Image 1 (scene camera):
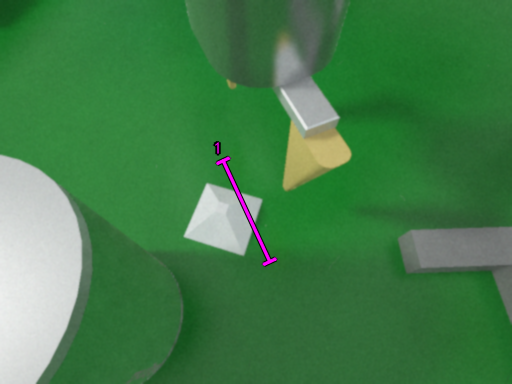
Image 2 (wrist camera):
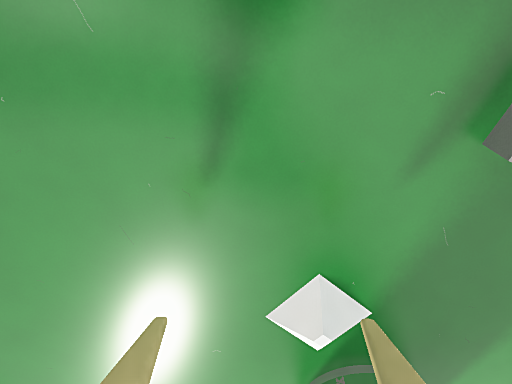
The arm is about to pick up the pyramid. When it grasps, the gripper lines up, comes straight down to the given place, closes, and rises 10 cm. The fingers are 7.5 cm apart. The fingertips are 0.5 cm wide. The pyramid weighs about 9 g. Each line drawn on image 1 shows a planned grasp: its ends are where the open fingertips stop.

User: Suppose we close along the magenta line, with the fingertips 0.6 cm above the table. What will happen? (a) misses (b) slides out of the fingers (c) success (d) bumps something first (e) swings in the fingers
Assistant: b
